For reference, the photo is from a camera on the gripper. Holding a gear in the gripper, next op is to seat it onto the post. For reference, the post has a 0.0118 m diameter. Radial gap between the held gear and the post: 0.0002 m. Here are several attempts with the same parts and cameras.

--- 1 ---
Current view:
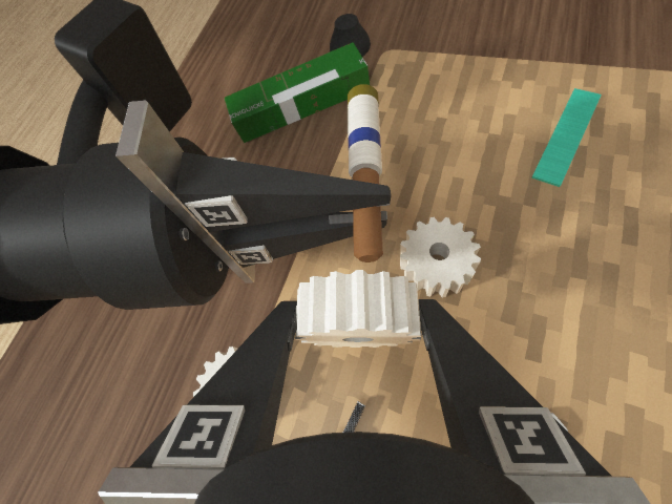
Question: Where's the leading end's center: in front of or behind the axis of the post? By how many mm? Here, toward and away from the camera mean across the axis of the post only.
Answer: 8.3 mm behind

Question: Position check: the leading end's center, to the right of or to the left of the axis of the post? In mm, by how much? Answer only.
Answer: 5.1 mm left

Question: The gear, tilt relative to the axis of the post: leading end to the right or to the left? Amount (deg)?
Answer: 0.0°
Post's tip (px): (368, 258)

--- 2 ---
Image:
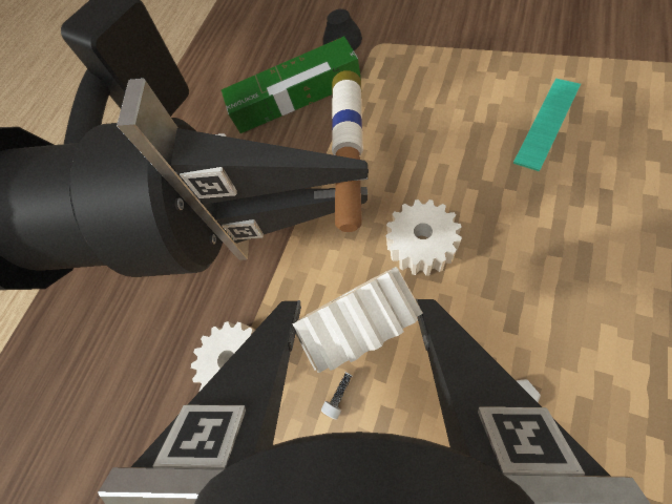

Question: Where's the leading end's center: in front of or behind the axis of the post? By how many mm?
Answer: 1.9 mm behind

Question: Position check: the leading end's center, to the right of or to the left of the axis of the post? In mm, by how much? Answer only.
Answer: 2.0 mm left

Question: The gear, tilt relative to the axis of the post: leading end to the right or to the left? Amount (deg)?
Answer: 28.2° left
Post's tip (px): (348, 228)

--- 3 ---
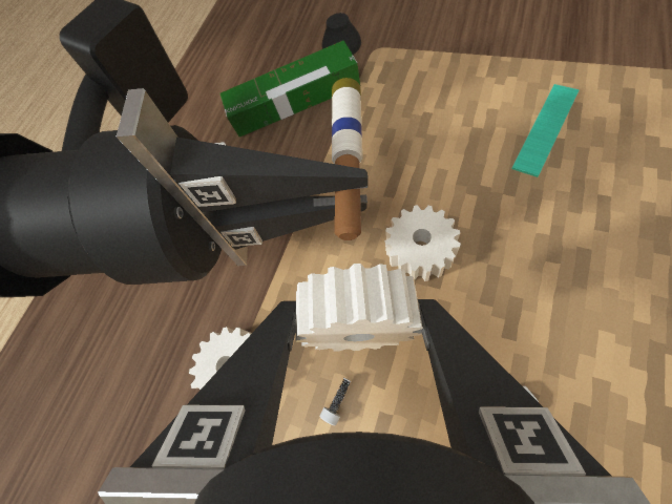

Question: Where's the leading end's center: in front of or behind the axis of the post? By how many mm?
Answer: 1.6 mm behind

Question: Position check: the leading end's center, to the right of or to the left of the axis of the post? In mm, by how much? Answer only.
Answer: 2.6 mm right

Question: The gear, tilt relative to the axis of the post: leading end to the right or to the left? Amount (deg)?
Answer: 3.5° left
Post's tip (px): (347, 236)

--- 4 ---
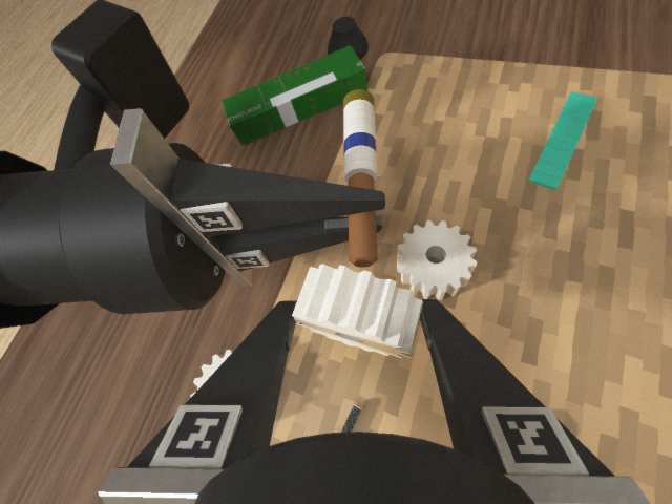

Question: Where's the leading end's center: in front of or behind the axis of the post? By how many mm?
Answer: 7.0 mm behind

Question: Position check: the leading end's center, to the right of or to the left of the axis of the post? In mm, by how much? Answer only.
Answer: 0.2 mm left

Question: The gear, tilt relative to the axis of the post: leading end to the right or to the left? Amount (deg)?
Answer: 17.6° right
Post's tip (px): (363, 263)

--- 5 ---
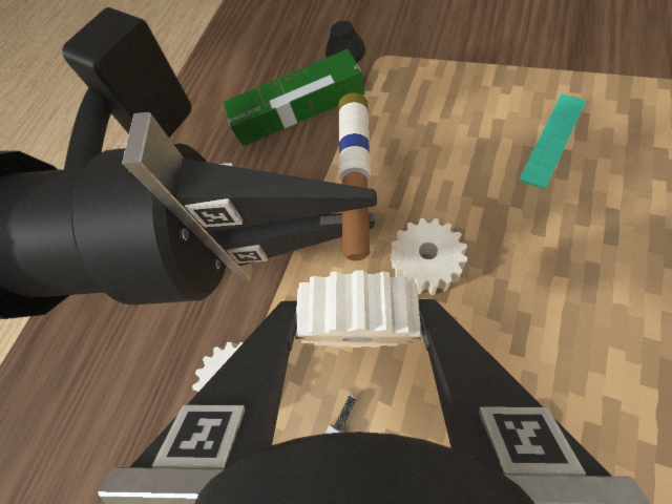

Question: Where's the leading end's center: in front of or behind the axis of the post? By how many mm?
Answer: 0.1 mm behind

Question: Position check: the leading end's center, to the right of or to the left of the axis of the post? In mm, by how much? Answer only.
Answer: 0.0 mm

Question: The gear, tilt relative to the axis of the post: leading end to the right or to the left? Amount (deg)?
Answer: 0.0°
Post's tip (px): (356, 257)

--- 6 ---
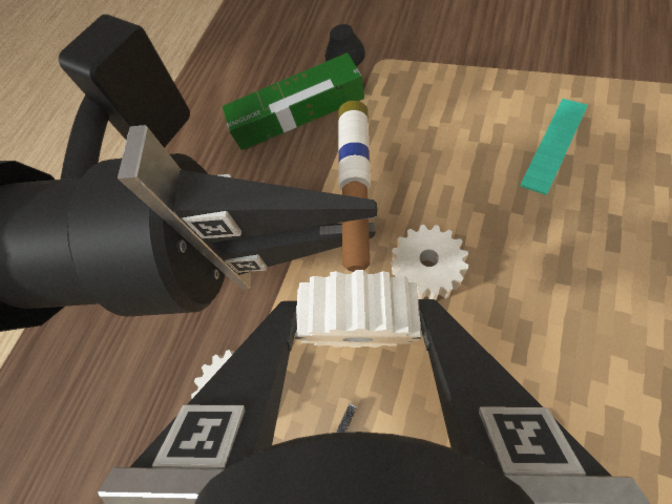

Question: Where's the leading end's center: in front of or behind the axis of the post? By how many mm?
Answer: 0.0 mm

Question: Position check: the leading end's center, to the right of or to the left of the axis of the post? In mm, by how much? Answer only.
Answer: 0.0 mm

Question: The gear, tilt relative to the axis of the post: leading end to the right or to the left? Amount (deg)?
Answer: 0.0°
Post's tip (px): (356, 268)

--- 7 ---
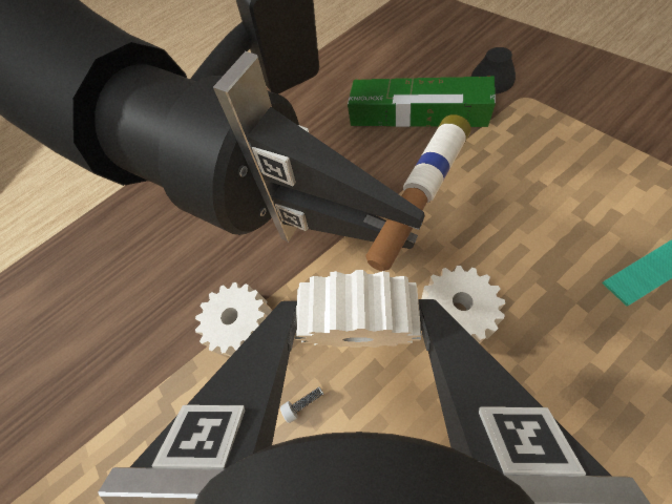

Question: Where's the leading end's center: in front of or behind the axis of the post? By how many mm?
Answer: 0.1 mm in front

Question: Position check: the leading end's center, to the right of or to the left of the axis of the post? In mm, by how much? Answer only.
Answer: 1.7 mm left

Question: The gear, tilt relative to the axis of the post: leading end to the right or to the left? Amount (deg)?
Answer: 30.1° left
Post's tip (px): (375, 265)

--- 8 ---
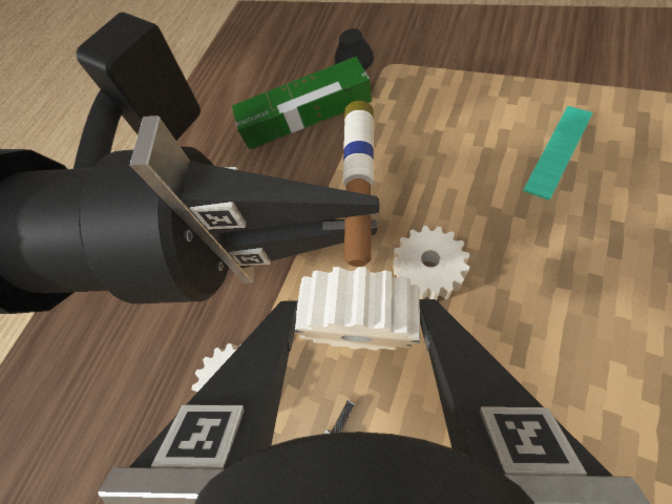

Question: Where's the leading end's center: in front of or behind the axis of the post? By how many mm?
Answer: 1.4 mm in front

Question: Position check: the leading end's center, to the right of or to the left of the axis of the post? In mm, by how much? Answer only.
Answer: 0.8 mm right

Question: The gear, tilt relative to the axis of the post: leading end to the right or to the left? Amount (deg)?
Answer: 2.7° right
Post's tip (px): (357, 263)
